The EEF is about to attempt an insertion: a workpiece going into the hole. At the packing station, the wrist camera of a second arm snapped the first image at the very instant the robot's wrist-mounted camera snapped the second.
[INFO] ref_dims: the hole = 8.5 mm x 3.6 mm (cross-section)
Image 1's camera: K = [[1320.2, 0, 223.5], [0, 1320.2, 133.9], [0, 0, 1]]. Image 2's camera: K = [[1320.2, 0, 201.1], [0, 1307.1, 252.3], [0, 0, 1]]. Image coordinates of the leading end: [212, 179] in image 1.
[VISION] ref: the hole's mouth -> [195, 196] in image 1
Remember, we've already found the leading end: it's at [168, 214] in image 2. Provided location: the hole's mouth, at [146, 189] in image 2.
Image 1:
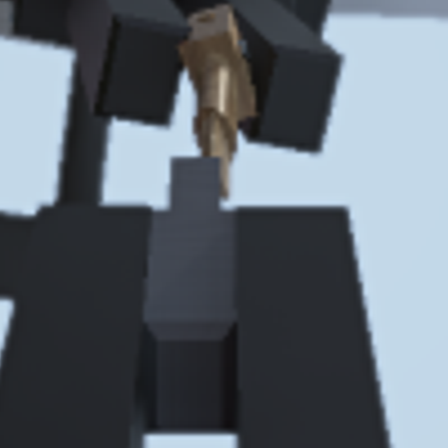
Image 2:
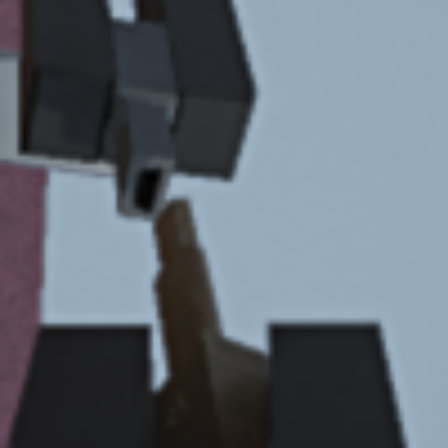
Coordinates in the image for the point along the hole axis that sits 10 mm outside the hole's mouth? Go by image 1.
[197, 161]
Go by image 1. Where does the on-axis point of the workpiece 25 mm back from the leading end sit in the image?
[216, 105]
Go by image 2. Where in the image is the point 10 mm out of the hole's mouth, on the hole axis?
[151, 230]
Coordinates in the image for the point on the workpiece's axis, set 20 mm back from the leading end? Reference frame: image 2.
[185, 303]
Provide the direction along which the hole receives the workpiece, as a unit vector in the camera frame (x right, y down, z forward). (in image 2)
[-0.10, -0.61, 0.78]
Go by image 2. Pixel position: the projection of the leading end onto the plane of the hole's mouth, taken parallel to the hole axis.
[163, 179]
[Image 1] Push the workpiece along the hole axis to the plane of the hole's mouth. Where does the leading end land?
[212, 211]
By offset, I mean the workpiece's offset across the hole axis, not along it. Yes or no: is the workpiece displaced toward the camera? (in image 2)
Yes
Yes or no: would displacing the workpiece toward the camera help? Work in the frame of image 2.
No
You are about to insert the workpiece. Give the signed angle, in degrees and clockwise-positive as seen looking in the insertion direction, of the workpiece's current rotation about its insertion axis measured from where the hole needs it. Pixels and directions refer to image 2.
+18°
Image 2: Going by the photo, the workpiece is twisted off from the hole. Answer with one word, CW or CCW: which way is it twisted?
CW
